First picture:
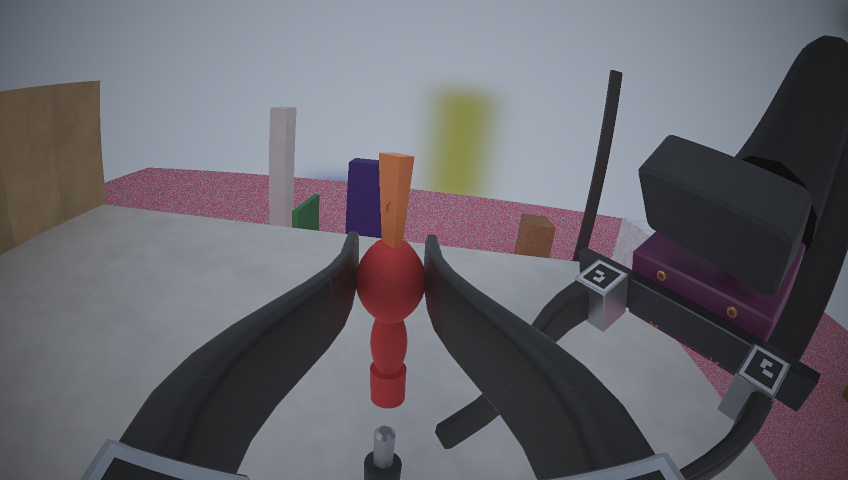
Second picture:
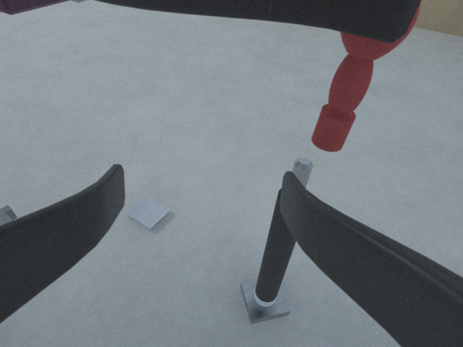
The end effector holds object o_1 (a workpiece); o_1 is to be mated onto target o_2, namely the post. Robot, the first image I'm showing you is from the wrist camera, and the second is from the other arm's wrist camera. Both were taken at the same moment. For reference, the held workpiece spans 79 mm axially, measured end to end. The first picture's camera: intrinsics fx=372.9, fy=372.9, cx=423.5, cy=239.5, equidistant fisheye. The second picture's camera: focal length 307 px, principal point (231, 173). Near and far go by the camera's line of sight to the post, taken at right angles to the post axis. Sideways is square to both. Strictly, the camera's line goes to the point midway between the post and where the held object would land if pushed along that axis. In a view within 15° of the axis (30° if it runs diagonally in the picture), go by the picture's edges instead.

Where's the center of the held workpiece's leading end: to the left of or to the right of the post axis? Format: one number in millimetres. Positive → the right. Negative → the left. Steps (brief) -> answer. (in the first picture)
Leading end at (387, 397), post at (385, 430)
Gap along the axis ≈ 11.3 mm
Pushed straight on, it lands at (386, 418)
Its miss has a component of 0.1 px to the right
Scale that way ≈ 2.86 px/mm
Offset = 0.1 / 2.86 = 0.0 mm
=> 0.0
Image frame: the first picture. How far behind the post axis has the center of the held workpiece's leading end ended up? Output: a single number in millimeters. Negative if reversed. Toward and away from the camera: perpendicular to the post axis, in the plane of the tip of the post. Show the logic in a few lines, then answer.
The first picture: leading end at (387, 397), post at (385, 430)
The second picture: leading end at (326, 142), post at (304, 160)
Let g be the gap along the axis, d the offset away from the first picture's camera, and s the offset to the right in the first picture
s ≈ 0.0 mm
In the first picture it looks 11.7 mm out along the axis: 0.63 g + 0.78 d = 11.7
In the second picture it looks 8.6 mm out along the axis: 0.78 g - 0.04 d - 0.62 s = 8.6
Solving: g = 11.3 mm, d = 5.9 mm
=> +5.9
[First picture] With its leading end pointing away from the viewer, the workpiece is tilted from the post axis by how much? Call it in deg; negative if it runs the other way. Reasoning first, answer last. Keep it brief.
Leading end at (387, 397)
50 mm back along its center line: (391, 261)
If it were straight, that would be at (398, 265)
The difference has a component of 3.4 px away from the viewer
At about 1.57 px/mm, that's 3.4 / 1.57 = 2.2 mm
Its tail end leans asin(2.2 / 50) = 3° that way, so its leading end points toward the viewer
=> -3
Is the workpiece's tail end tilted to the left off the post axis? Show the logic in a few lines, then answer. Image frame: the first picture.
Leading end at (387, 397)
50 mm back along its center line: (391, 261)
If it were straight, that would be at (398, 265)
The difference has a component of 7.4 px to the left
At about 3.69 px/mm, that's 7.4 / 3.69 = 2.0 mm
Its tail end leans asin(2.0 / 50) = 2° that way, so its leading end points to the right
=> yes
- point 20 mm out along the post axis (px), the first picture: (387, 391)
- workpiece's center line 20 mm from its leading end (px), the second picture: (346, 93)
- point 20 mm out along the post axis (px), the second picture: (317, 118)
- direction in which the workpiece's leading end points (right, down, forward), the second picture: [-0.11, 0.74, 0.66]
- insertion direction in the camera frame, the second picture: [-0.06, 0.73, 0.68]
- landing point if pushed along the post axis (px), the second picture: (318, 165)
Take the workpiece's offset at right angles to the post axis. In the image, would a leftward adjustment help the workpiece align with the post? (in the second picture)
Yes
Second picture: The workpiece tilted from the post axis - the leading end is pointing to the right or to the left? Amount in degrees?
3° left
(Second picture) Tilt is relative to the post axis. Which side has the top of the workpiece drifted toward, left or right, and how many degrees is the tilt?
Right, 3°
